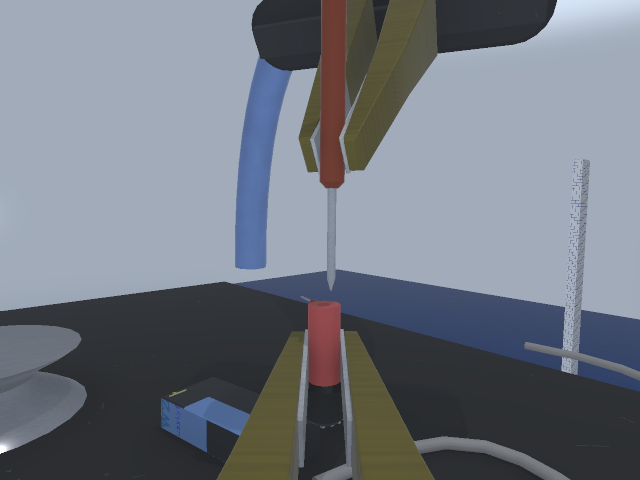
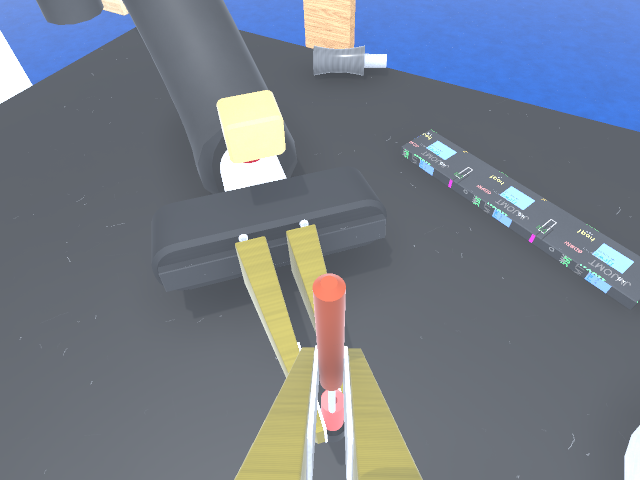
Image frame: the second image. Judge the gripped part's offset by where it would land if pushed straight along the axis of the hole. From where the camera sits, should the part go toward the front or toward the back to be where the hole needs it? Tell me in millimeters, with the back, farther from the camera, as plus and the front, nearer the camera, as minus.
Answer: +5.4 mm
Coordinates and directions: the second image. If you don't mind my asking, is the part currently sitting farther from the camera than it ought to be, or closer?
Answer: closer
